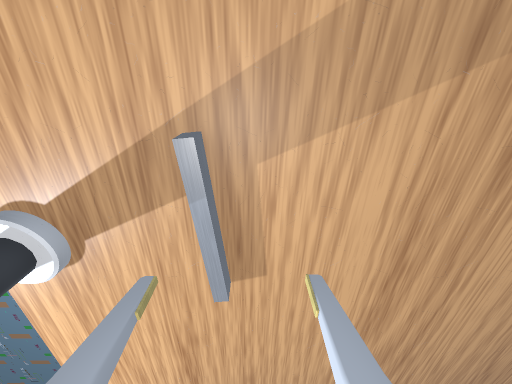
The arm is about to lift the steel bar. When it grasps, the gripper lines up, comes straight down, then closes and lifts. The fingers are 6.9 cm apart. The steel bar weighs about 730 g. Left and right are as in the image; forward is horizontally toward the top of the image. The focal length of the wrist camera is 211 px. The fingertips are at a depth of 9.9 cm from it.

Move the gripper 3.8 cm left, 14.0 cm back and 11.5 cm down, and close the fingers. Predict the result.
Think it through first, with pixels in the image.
Open fingertips: (187, 286) and (242, 285)
Their height above the table: 1.1 cm
Way in: clear.
The fingers overlap it by 1.7 cm from their tips.
Width at the pads: 1.7 cm
Once gripped, the pads press on it head-on.
Weight: about 730 g
Center of mass: (208, 228), 9.0 cm horizontally from the middle of where it's gripped
That's more twist than the pads can resist.
Answer: It swings in the fingers, since they grip too far from its center of mass.

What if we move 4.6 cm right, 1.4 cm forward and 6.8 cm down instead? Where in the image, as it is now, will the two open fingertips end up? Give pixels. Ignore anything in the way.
(254, 188) and (348, 188)

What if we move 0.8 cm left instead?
(139, 278) and (287, 277)

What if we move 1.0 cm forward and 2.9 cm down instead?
(174, 224) and (295, 223)

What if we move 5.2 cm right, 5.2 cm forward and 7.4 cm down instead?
(263, 134) and (364, 134)
